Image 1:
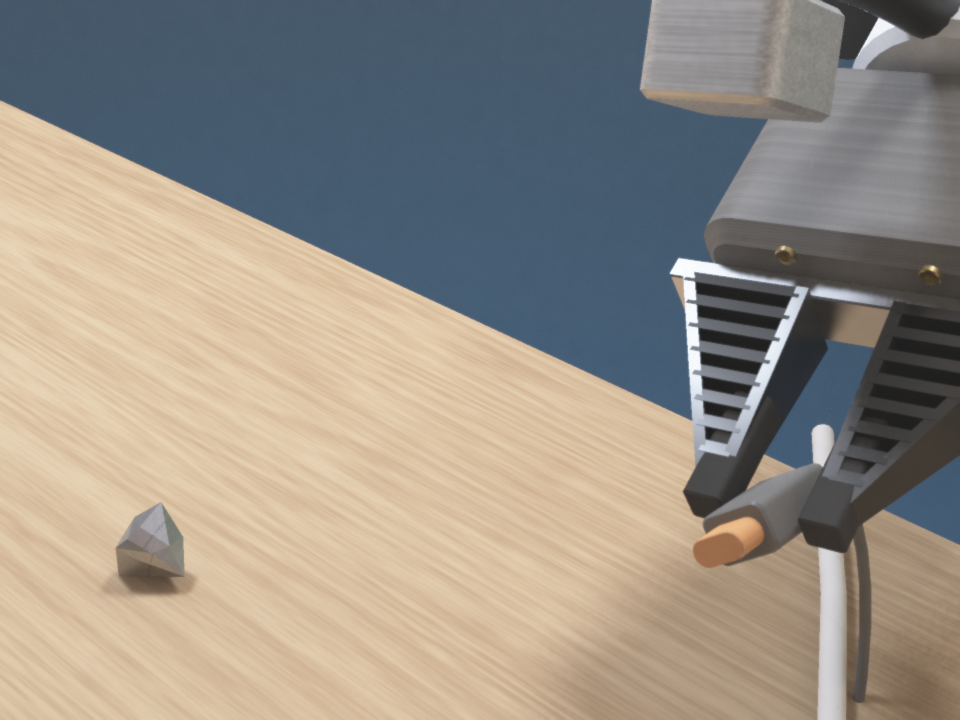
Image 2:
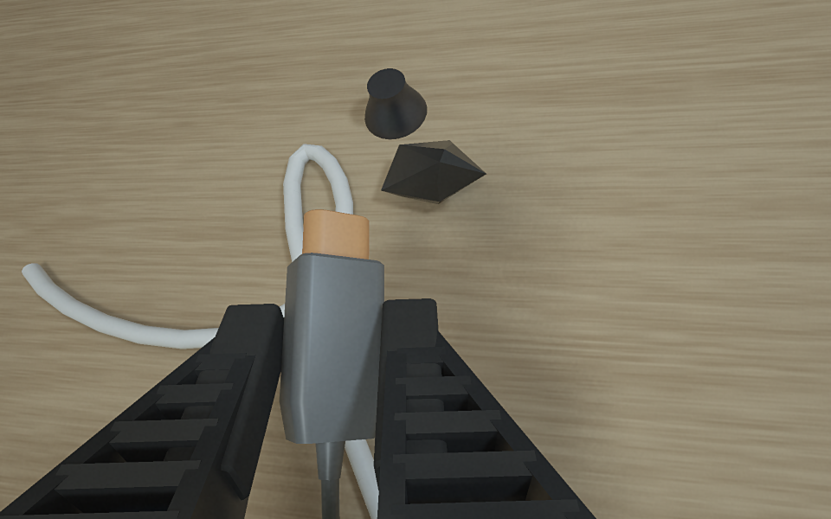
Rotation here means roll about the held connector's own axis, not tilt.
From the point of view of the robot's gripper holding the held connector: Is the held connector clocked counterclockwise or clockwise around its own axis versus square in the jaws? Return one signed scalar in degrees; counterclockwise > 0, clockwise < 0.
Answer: -30
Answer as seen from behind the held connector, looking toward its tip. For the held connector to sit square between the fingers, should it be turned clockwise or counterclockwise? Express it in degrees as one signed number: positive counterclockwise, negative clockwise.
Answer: +30
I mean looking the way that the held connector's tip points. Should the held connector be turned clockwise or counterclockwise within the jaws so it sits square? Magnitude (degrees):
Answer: 30° counterclockwise
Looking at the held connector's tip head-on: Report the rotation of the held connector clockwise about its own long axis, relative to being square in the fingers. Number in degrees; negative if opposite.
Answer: -30
